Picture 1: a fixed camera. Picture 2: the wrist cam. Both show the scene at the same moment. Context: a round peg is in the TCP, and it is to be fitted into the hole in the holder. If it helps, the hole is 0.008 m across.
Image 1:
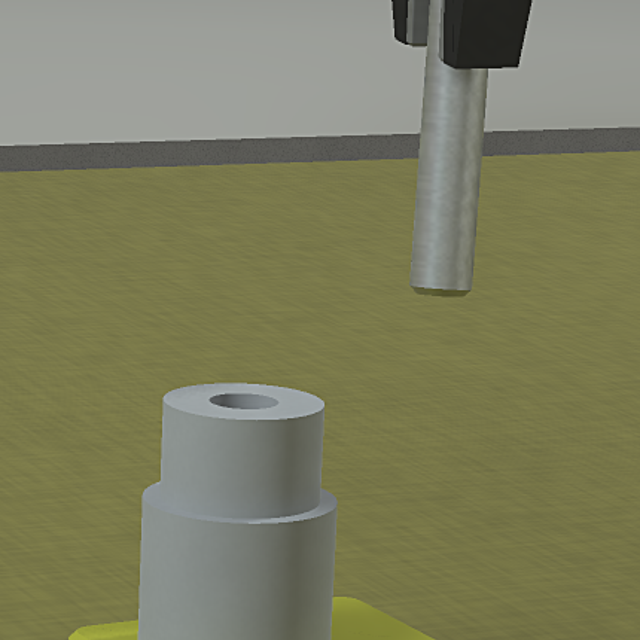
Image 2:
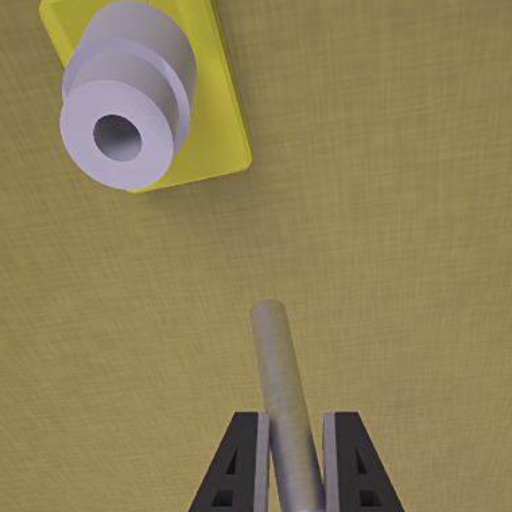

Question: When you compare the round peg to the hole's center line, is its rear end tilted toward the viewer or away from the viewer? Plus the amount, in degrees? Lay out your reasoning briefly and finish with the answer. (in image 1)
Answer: If it were straight, the round peg would be seen about 79° from end-on
It's seen about 87° from end-on
Its rear end leans 87 - 79 = 8° away from the viewer, so its tip points toward the viewer
Final answer: 8° away

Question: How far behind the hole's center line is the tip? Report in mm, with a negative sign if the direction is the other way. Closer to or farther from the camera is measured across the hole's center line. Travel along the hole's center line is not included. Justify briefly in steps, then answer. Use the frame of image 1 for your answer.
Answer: Image 1: tip at (440, 295), hole at (244, 401)
Image 2: tip at (267, 309), hole at (117, 138)
Let g be the gap along the axis, d the offset away from image 1's camera, and s the offset to the right in image 1
s ≈ 22.6 mm
In image 1 it looks 14.0 mm out along the axis: 0.97 g + 0.22 d - 0.01 s = 14.0
In image 2 it looks 36.9 mm across the axis (right is positive): 0.99 d + 0.17 s = 36.9
Solving: g = 7.1 mm, d = 33.4 mm
Final answer: 33.4
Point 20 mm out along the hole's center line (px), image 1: (251, 228)
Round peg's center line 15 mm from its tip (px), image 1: (449, 173)
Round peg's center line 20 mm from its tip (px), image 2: (281, 384)
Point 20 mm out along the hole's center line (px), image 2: (96, 204)
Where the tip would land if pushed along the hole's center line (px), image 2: (266, 288)
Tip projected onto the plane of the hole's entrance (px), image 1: (437, 349)
